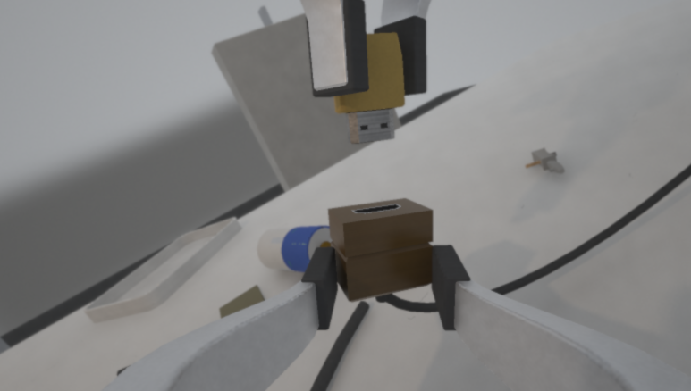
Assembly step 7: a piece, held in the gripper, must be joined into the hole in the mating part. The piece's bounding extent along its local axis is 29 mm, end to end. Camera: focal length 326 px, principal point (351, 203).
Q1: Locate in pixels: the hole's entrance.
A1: (377, 209)
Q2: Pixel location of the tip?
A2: (372, 141)
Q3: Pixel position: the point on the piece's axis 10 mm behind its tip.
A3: (369, 106)
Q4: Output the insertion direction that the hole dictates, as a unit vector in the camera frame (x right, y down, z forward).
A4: [0.07, 0.97, 0.24]
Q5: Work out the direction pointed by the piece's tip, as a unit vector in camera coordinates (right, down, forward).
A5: [0.10, 0.96, 0.25]
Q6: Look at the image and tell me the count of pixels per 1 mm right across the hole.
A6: 3.2
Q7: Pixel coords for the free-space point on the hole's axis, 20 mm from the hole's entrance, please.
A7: (374, 143)
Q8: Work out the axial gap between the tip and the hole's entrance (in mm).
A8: 20.7 mm
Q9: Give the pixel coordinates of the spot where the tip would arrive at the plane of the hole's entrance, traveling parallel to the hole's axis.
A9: (376, 207)
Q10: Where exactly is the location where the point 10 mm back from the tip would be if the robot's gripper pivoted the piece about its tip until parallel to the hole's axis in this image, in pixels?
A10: (371, 106)
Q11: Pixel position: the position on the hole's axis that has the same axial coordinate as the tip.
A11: (374, 141)
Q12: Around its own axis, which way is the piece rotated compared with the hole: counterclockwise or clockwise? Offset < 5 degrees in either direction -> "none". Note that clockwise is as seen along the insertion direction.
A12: none
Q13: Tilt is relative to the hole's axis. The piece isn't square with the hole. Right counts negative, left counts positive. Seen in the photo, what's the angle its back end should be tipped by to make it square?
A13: -2.1°
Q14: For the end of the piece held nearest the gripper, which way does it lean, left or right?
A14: left
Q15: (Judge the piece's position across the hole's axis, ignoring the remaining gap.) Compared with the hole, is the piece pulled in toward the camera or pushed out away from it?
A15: Pushed out
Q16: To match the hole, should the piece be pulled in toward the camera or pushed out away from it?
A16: Pulled in
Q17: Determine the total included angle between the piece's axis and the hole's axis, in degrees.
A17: 2.3 degrees
